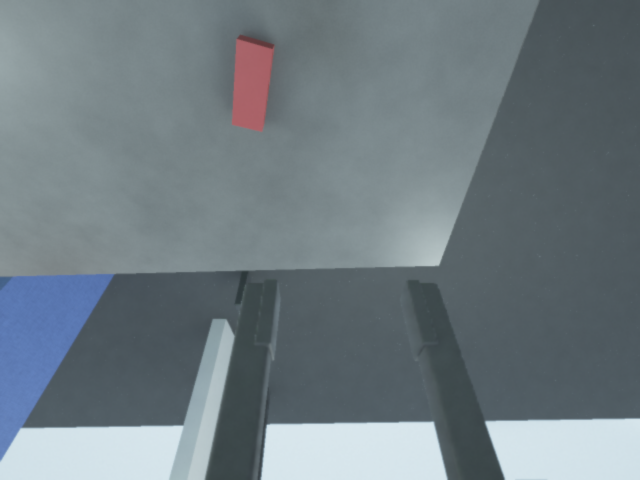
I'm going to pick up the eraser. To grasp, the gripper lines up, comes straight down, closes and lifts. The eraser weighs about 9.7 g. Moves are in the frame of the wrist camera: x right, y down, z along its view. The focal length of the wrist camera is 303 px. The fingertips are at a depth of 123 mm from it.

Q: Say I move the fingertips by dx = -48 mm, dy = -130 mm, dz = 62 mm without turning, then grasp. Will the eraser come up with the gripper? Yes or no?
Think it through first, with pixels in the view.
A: Open fingertips: (214, 59) and (296, 59)
Their height above the table: 7 mm
Way in: clear.
The fingers overlap it by 5 mm from their tips.
Width at the pads: 24 mm
Once gripped, the pads press on it head-on.
Weight: about 9.7 g
Center of mass: (252, 87), 17 mm horizontally from the middle of where it's gripped
The pads can hold that.
Answer: Yes
